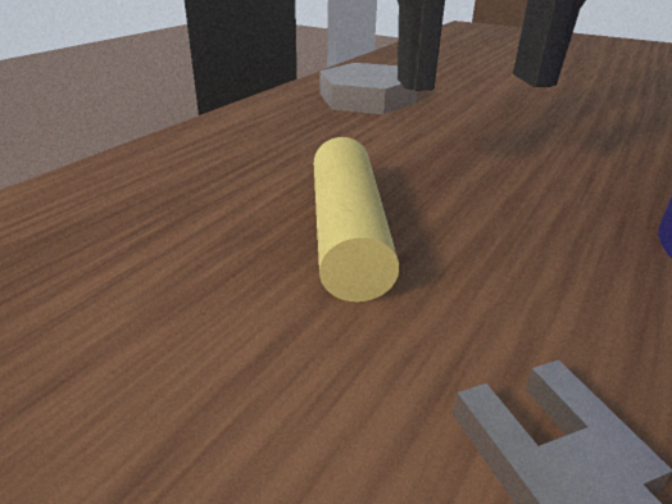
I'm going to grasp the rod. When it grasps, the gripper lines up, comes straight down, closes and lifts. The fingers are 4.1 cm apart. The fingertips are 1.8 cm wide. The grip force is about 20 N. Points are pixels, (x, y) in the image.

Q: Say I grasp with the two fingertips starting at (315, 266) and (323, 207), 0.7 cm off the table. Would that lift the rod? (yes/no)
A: no
